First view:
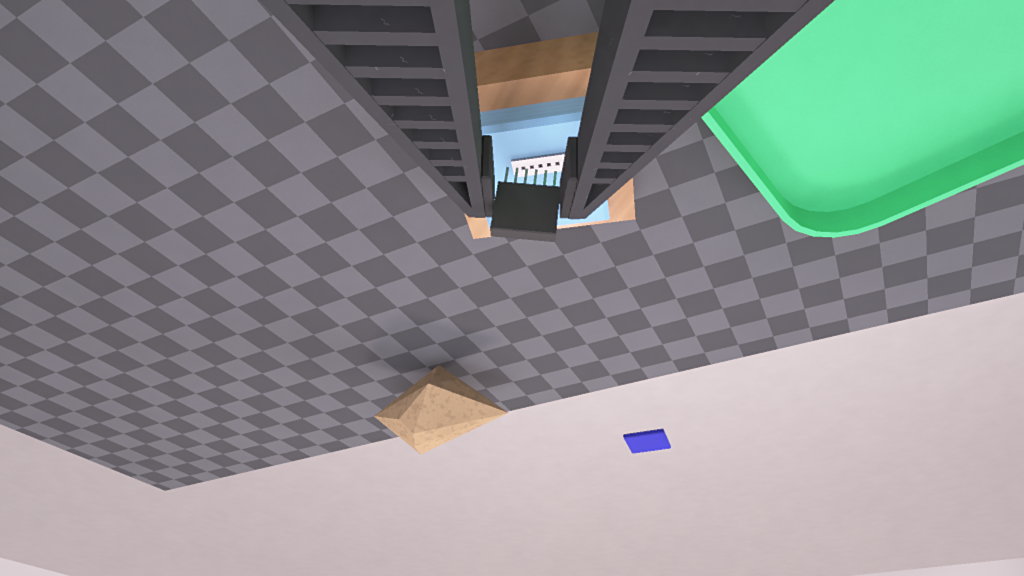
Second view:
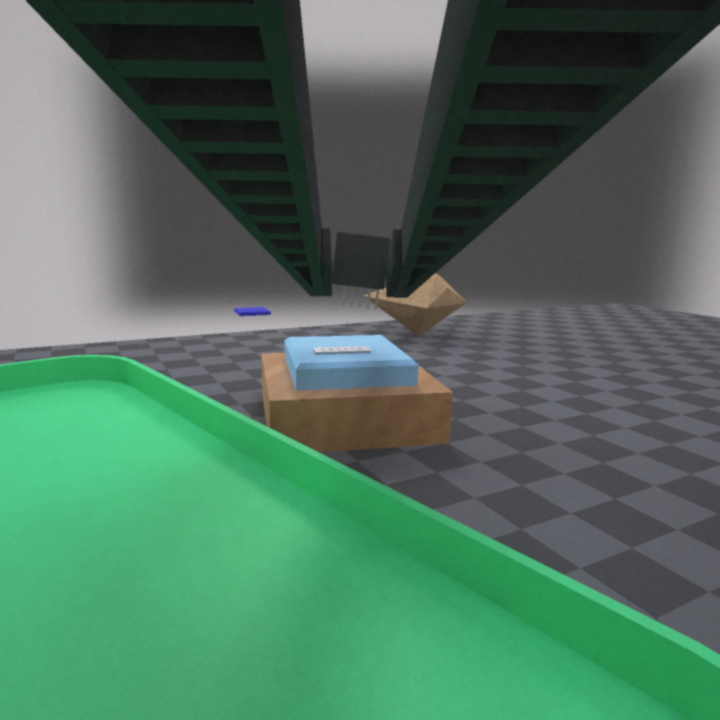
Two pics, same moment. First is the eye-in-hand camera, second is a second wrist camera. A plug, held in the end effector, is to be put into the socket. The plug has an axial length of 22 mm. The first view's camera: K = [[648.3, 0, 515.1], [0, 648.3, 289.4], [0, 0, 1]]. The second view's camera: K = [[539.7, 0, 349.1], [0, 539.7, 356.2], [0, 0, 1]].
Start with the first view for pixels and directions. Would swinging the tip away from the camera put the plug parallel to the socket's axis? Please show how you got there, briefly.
If it were straight, the plug would be seen about 41° from end-on
It's seen about 46° from end-on
Its back end leans 46 - 41 = 5° away from the camera, so its tip points toward the camera
Final answer: yes
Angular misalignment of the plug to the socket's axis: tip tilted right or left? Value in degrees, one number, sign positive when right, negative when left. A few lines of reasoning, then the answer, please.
Tip at (531,169)
20 mm back along its center line: (523,228)
If it were straight, that would be at (531,224)
The difference has a component of 8.2 px left
At about 4.06 px/mm, that's 8.2 / 4.06 = 2.0 mm
Its back end leans asin(2.0 / 20) = 6° that way, so its tip points right
Final answer: 6
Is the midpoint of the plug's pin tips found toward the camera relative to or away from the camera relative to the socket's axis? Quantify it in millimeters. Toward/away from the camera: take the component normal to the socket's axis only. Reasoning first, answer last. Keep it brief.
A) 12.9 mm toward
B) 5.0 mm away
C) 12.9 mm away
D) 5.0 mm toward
The first view: tip at (531,169), socket at (544,165)
The second view: tip at (355,307), socket at (341,349)
Let g be the gap along the axis, d the offset away from the first view's camera, and s the offset to the right in the first view
s ≈ -3.6 mm
In the first view it looks 1.0 mm out along the axis: 0.66 g + 0.75 d + 0.01 s = 1.0
In the second view it looks 13.1 mm out along the axis: 0.98 g + 0.22 d - 0.01 s = 13.1
Solving: g = 16.2 mm, d = -12.9 mm
Final answer: A
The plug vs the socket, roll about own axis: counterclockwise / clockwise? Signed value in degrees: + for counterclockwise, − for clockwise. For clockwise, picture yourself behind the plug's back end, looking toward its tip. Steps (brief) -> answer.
Across its tip, its midline runs from (506,167) to (557,172)
Matched to the socket, that would run from (506,171) to (556,168)
So it's rolled about 11° clockwise
Final answer: -11
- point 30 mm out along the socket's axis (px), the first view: (546,240)
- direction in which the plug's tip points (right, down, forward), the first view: [0.11, -0.83, 0.55]
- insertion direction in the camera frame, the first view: [0.01, -0.79, 0.62]
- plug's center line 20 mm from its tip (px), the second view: (362,241)
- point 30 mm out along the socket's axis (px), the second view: (342,259)
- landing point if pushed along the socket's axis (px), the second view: (354,357)
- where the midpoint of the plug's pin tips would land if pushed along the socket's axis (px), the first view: (531,130)
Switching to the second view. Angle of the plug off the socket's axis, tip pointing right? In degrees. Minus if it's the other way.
-6
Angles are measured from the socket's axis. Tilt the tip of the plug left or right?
Right
